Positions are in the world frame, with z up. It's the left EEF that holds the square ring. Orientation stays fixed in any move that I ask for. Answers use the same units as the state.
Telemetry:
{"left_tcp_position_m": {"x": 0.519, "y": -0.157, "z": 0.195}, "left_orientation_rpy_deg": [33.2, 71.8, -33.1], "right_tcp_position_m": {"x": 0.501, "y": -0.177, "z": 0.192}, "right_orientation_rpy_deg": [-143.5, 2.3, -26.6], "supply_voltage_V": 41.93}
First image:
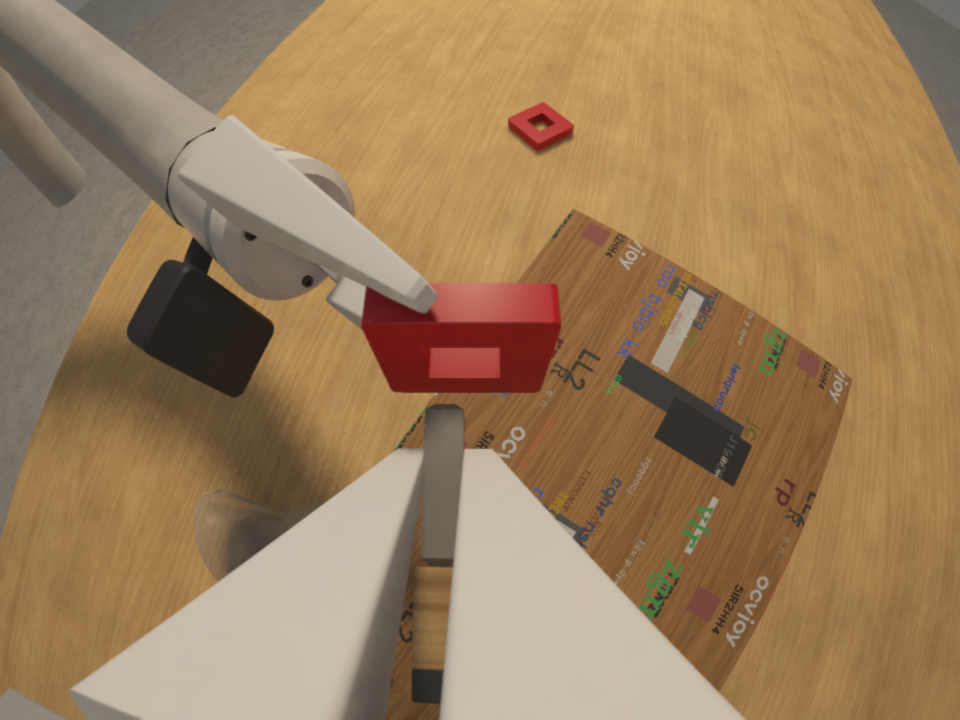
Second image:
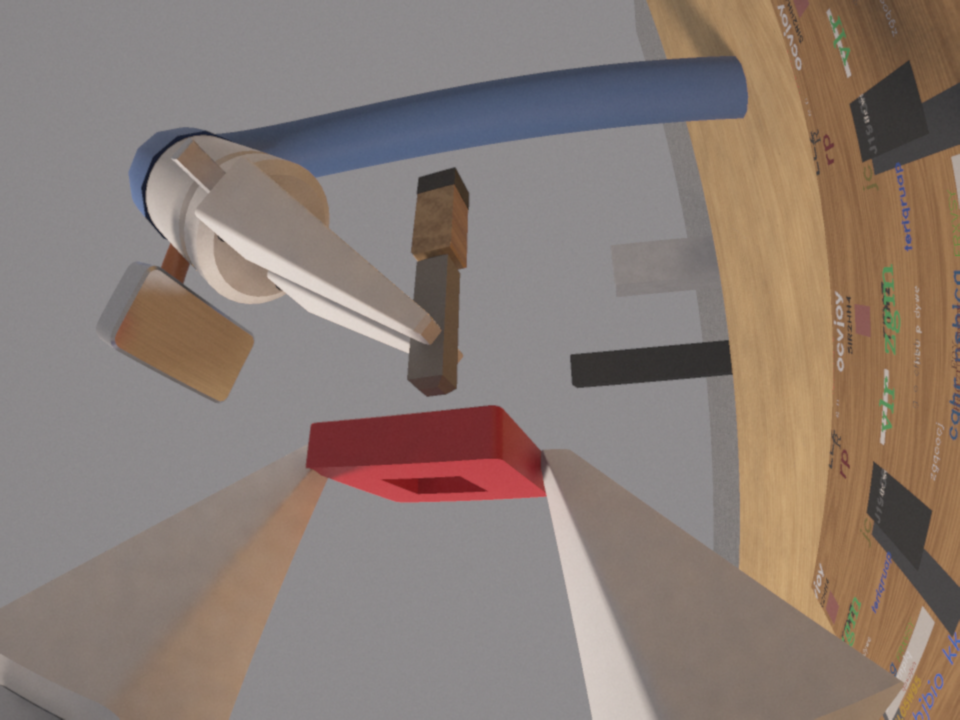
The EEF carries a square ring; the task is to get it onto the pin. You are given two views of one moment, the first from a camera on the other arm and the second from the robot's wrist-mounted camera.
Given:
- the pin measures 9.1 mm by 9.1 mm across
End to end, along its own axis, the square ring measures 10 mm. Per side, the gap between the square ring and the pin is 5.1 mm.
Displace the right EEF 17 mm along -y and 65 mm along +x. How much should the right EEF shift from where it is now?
{"x": 0.065, "y": -0.017, "z": 0.000}

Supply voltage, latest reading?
41.93 V
